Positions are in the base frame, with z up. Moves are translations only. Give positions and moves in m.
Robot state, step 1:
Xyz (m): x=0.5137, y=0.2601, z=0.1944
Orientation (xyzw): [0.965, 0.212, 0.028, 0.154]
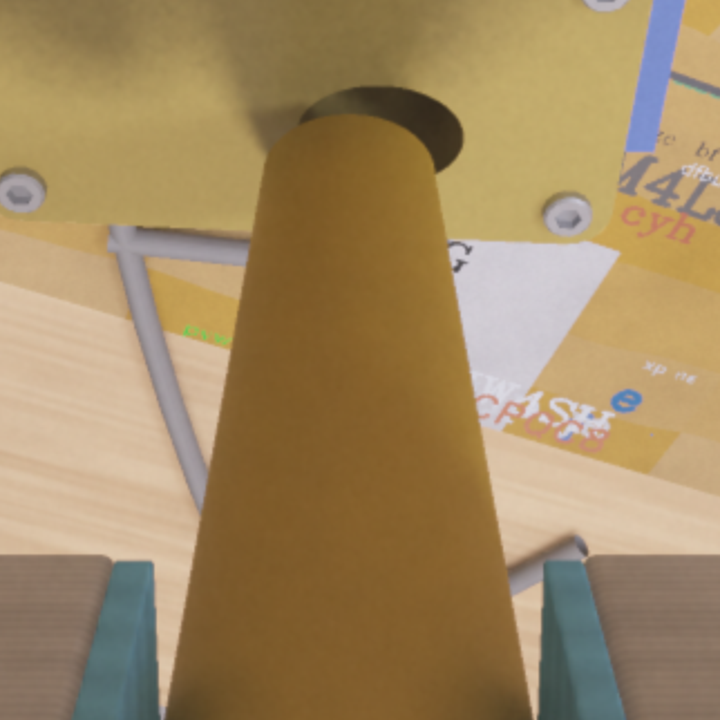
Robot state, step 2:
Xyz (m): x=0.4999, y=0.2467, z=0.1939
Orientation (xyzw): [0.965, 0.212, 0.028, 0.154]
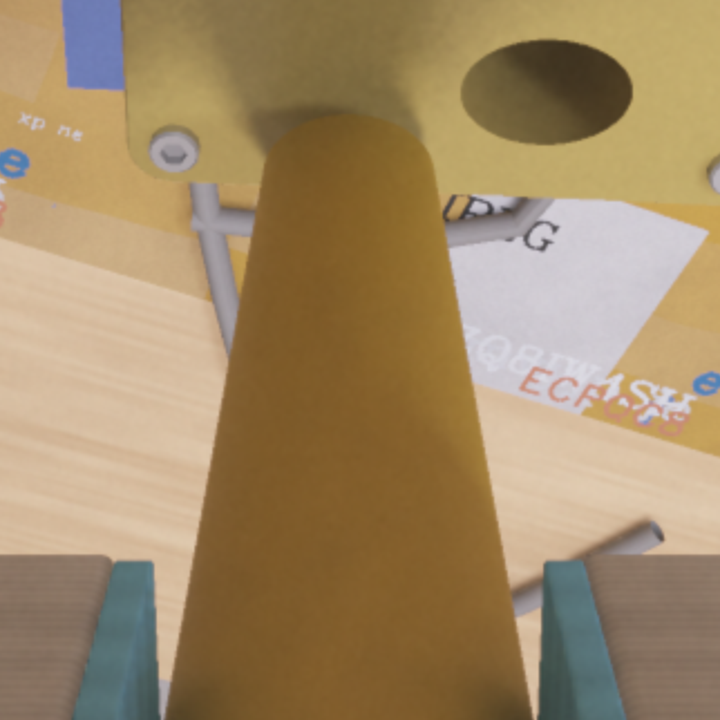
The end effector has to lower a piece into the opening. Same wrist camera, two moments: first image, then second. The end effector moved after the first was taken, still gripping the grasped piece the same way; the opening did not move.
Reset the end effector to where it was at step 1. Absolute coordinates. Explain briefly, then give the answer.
Now at x=0.4999, y=0.2467, z=0.1939
Move by x=0.0138, y=0.0134, z=0.0005
x: 0.4999 + 0.0138 = 0.5137
y: 0.2467 + 0.0134 = 0.2601
z: 0.1939 + 0.0005 = 0.1944
Final answer: x=0.5137, y=0.2601, z=0.1944
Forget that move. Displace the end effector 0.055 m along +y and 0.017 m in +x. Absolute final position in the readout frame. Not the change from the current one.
x=0.5169, y=0.3017, z=0.1939
